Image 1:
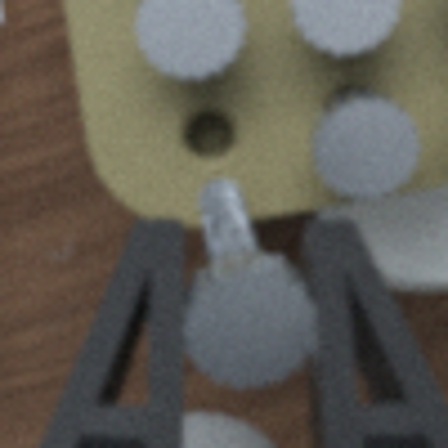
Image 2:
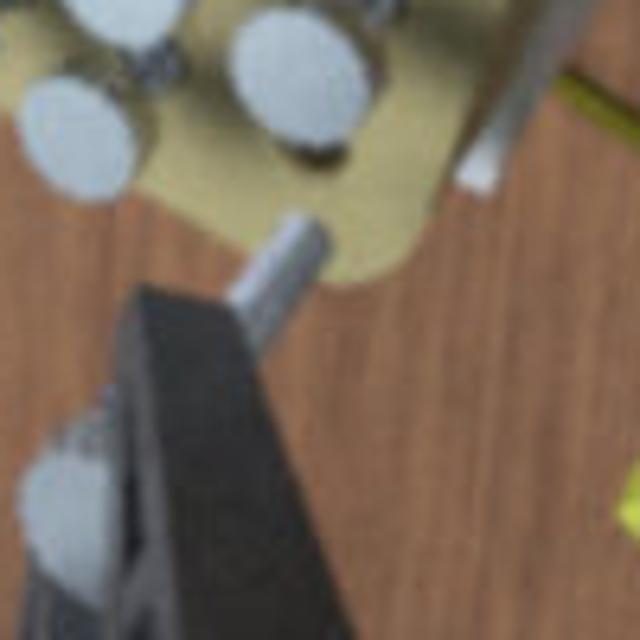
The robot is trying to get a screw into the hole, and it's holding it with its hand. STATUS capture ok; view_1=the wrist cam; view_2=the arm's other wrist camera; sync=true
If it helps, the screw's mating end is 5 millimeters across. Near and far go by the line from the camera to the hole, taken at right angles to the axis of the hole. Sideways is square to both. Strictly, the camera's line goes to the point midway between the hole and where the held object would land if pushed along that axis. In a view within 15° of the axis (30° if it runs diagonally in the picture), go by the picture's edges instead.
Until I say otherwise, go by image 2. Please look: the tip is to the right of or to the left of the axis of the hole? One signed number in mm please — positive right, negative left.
4
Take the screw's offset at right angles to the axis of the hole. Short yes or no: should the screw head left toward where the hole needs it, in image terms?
Yes
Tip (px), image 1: (220, 198)
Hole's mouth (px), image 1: (210, 137)
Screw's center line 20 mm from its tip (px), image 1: (234, 260)
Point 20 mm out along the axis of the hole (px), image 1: (214, 189)
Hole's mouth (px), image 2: (316, 149)
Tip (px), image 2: (308, 238)
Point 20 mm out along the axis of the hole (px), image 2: (219, 275)
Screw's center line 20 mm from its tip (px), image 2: (207, 378)
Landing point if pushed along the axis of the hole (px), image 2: (357, 169)
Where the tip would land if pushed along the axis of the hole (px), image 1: (217, 169)
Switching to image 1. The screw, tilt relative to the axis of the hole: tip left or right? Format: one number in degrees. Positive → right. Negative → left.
-2
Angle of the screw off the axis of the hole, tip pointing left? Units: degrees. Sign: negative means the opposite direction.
2
